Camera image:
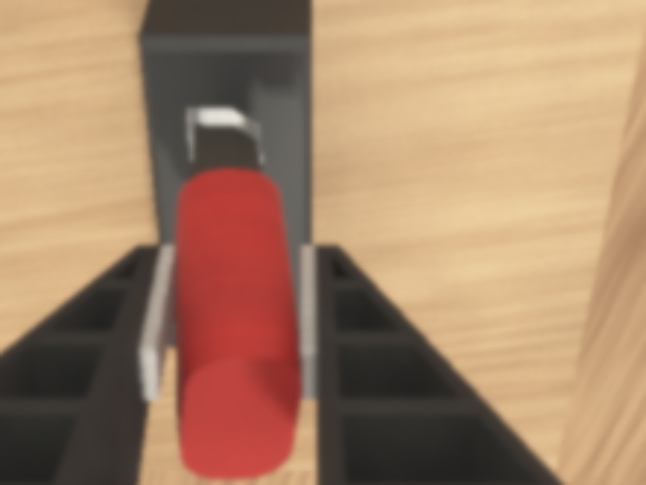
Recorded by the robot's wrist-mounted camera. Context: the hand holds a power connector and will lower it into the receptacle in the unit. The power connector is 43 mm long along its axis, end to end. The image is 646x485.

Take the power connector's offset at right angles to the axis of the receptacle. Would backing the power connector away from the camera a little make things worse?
No

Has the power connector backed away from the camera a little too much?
No

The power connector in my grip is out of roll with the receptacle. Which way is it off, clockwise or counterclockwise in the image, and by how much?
Clockwise, by 6°.

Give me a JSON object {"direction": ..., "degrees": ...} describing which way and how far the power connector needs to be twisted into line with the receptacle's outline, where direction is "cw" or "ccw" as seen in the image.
{"direction": "ccw", "degrees": 6}

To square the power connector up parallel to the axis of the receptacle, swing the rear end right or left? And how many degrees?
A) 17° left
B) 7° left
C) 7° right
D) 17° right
B

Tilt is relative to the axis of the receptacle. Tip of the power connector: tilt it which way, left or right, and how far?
7° to the right

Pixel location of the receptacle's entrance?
(226, 162)

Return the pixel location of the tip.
(222, 174)

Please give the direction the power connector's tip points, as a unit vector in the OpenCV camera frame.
[-0.12, -0.54, 0.84]

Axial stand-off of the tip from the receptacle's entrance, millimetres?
5 mm

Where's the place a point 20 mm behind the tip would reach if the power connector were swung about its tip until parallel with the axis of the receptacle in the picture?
(211, 272)

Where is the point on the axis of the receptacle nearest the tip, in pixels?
(223, 185)

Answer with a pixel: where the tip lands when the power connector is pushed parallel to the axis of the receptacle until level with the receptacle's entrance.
(224, 151)
